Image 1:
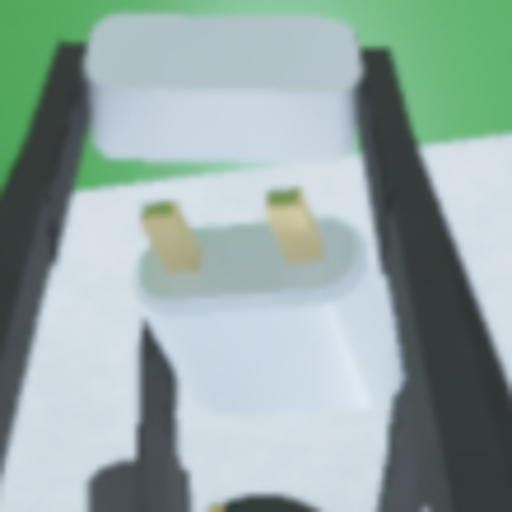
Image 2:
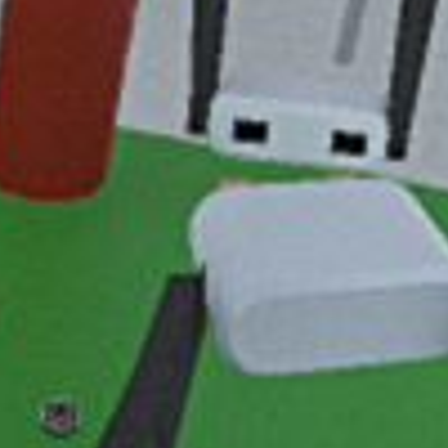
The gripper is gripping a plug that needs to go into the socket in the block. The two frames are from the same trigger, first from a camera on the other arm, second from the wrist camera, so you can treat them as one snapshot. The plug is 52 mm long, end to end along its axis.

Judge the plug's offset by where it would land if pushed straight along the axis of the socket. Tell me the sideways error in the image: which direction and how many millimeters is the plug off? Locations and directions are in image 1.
Left, 1.4 mm
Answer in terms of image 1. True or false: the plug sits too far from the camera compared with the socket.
True
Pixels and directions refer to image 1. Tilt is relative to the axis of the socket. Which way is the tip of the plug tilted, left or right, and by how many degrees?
Left, 16 degrees
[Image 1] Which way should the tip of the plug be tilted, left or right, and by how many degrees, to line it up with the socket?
Right, 16 degrees
